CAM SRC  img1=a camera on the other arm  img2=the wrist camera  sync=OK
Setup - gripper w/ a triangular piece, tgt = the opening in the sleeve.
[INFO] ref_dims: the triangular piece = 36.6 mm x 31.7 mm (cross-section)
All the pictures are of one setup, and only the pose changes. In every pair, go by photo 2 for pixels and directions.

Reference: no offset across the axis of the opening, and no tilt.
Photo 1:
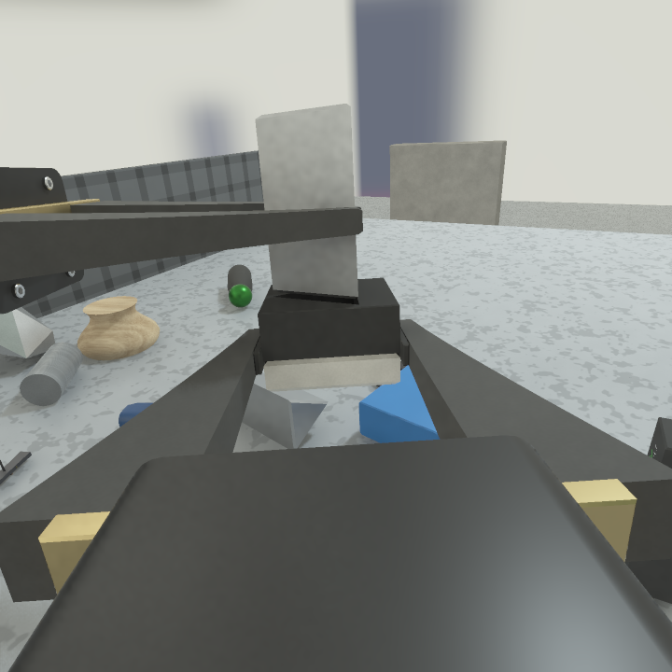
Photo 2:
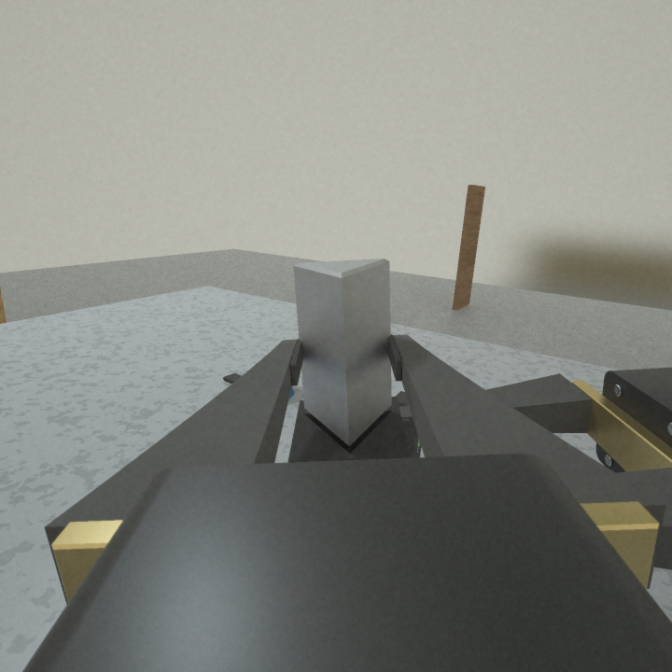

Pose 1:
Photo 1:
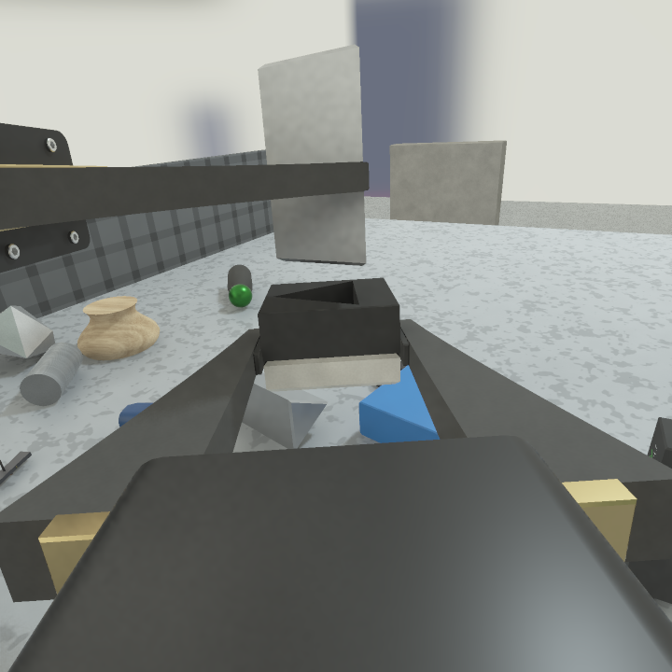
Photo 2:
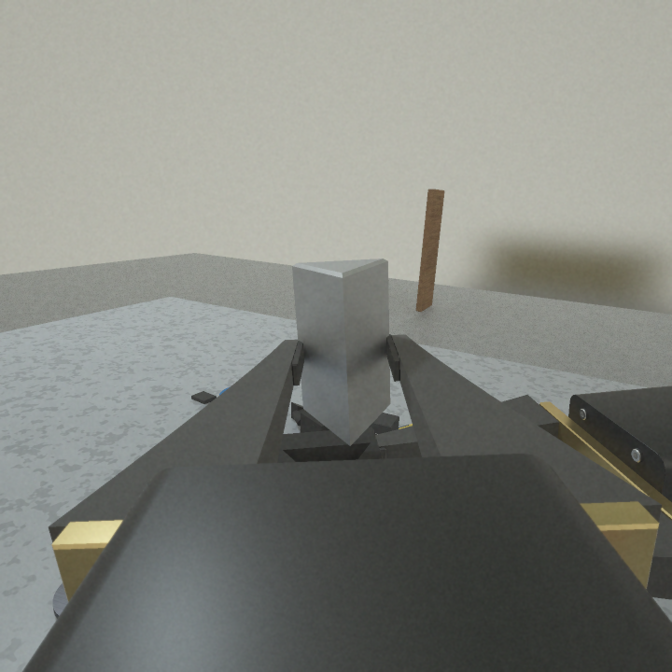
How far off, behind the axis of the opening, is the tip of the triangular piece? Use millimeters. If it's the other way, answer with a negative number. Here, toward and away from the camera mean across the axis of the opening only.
3.8
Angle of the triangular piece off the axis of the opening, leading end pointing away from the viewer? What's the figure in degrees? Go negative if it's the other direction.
0
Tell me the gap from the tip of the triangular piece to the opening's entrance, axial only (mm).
15.0 mm

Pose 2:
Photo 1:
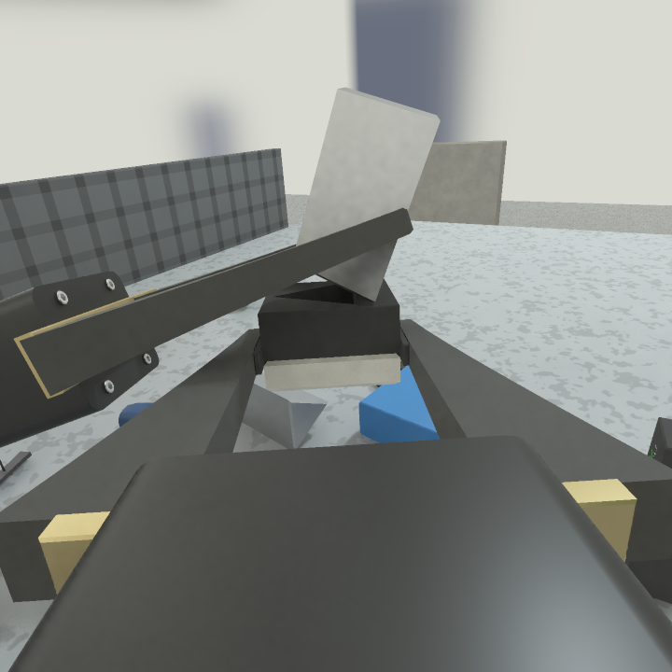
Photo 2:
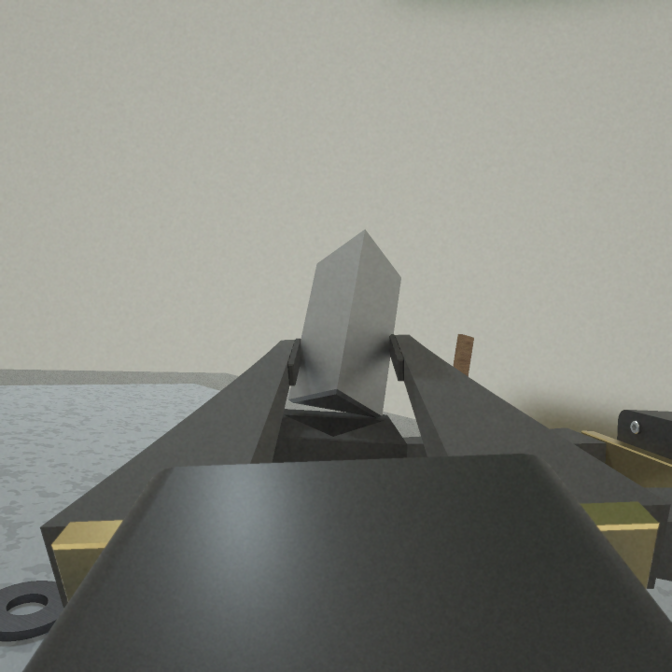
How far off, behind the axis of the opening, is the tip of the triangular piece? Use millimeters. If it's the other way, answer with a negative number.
6.7
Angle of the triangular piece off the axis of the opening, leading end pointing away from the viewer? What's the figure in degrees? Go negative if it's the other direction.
-20
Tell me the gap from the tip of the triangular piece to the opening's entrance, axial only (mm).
5.1 mm

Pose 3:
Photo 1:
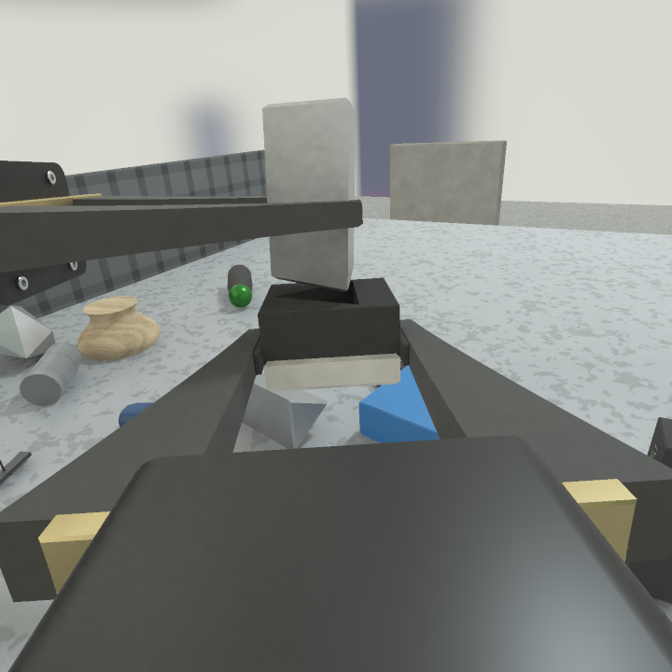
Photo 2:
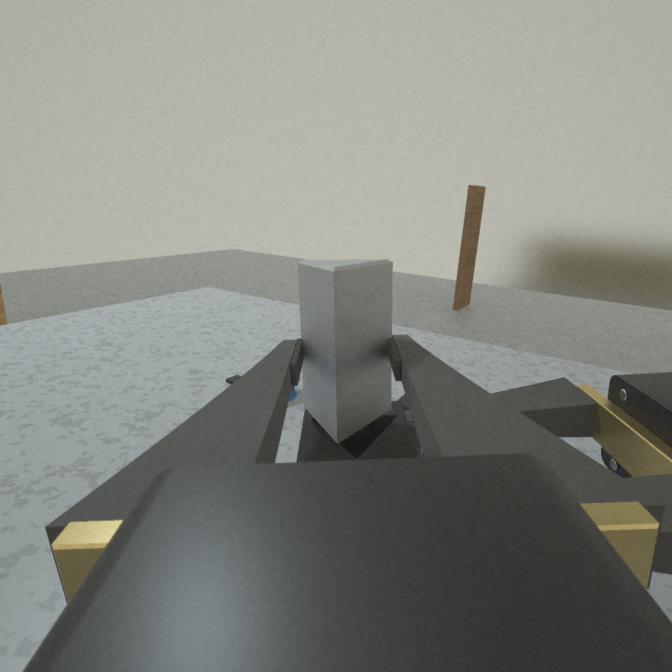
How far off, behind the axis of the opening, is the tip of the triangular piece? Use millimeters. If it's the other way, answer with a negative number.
-1.2
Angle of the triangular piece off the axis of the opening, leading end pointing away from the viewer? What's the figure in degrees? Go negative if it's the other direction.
-3
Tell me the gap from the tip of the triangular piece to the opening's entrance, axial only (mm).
4.4 mm

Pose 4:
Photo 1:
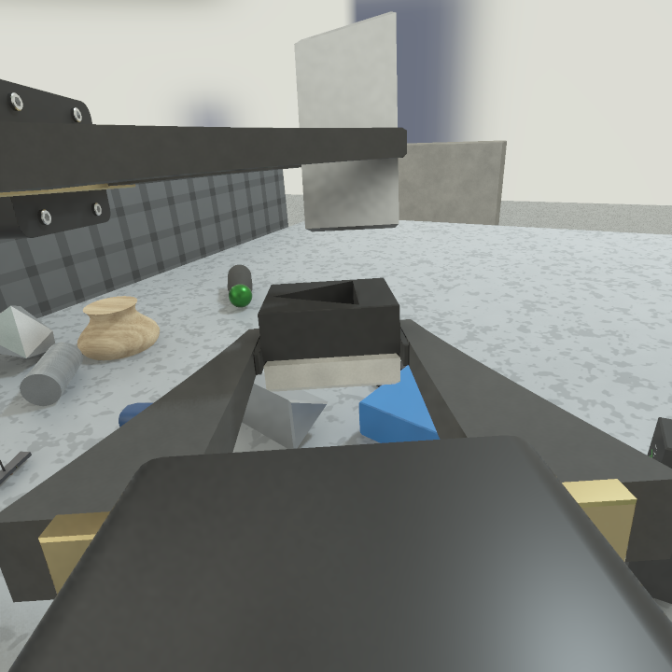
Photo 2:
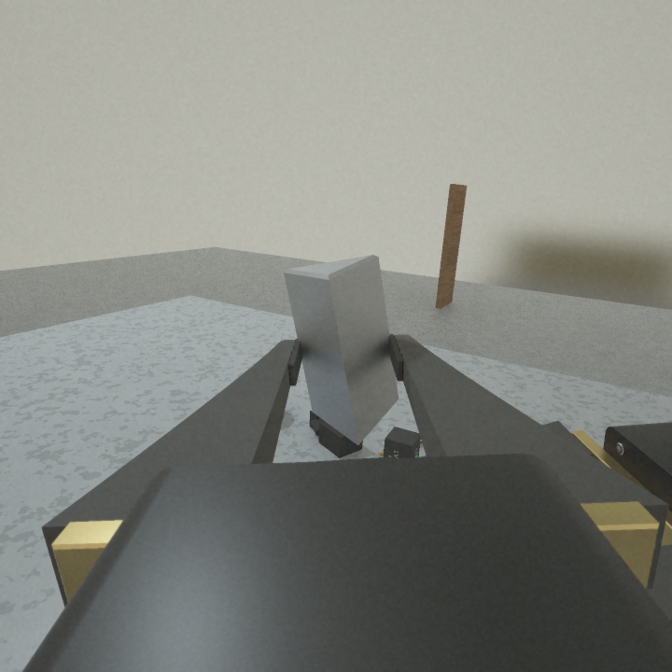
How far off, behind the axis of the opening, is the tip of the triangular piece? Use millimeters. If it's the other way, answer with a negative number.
14.5
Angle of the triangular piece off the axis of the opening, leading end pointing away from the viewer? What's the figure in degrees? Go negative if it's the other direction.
0
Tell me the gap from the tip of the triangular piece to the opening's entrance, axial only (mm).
24.1 mm
